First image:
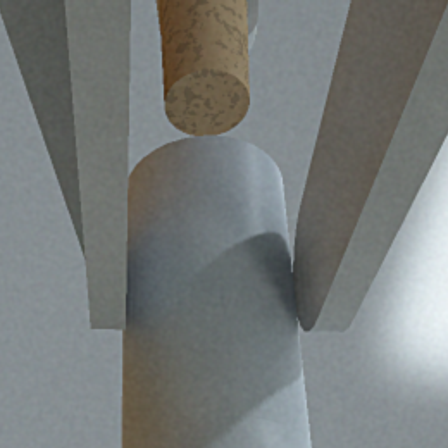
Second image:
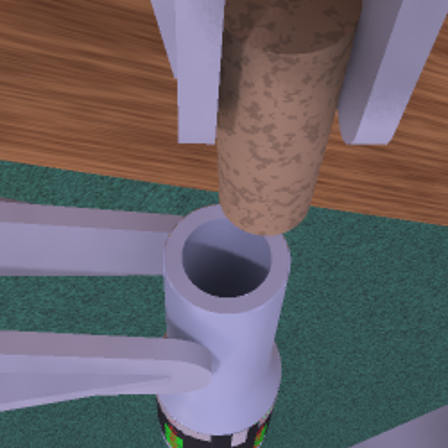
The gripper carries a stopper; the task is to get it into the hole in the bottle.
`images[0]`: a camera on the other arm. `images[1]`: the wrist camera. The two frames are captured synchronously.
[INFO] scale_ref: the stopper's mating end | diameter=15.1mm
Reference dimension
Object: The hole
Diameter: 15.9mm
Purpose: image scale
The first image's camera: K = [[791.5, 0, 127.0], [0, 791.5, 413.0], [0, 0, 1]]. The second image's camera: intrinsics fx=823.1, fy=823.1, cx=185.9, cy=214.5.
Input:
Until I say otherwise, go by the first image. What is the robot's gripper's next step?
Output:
Move the stopper 1.3 mm left and 5.0 mm towards the camera. Then push it straight in.
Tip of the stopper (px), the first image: [206, 104]
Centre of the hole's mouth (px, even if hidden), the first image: [202, 193]
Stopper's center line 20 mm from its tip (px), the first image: [203, 20]
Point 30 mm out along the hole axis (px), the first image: [196, 50]
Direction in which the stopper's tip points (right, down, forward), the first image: [-0.01, 0.90, -0.44]
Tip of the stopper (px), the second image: [264, 195]
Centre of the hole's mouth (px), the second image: [226, 256]
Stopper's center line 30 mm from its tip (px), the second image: [280, 62]
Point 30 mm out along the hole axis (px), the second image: [234, 159]
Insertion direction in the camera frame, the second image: [0.00, 0.51, 0.86]
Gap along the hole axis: 23.2 mm
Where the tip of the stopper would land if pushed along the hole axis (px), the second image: [254, 266]
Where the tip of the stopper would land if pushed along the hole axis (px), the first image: [212, 216]
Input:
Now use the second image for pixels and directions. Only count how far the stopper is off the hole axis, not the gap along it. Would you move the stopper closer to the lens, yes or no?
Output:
No
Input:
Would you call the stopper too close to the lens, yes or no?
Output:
Yes
